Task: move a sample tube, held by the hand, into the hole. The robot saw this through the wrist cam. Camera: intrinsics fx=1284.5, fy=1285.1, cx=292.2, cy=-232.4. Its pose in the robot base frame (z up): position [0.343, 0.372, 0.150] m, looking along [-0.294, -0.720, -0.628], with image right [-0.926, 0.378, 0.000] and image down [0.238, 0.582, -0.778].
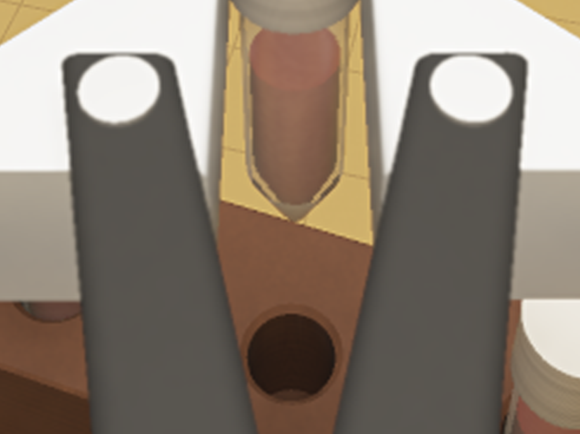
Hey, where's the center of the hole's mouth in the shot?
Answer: (291, 352)
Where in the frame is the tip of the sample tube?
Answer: (295, 210)
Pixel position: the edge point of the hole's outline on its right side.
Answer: (335, 352)
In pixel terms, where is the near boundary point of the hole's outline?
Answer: (291, 397)
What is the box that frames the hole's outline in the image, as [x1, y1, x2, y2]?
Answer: [246, 310, 335, 397]
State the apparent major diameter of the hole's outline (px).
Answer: 89
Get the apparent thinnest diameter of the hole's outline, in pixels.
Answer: 87
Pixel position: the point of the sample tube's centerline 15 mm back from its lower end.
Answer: (295, 108)
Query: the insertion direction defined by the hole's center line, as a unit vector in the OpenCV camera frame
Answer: [0.00, 0.78, 0.63]
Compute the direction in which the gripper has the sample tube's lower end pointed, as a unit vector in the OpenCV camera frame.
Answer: [0.00, 0.78, 0.63]
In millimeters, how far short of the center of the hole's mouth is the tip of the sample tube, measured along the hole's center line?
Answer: 24.9 mm
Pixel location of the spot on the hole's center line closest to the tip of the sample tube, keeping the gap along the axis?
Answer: (291, 216)
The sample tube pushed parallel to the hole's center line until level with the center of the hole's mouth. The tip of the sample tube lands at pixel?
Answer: (294, 347)
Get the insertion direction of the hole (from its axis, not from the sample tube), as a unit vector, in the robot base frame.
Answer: [0.00, 0.00, -1.00]
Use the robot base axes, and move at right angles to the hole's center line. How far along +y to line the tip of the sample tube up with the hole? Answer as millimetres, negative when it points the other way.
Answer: 0.3
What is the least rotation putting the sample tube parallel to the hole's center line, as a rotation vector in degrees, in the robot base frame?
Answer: [0, 0, 0]
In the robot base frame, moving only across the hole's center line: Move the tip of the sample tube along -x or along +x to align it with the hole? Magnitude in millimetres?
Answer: 0.5 mm +x
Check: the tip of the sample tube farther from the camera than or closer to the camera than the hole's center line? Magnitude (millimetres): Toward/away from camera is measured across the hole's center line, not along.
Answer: 0.5 mm farther
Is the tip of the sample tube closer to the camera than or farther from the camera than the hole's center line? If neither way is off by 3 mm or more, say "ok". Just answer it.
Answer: ok
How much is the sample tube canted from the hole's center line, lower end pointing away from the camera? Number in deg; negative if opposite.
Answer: 0.0
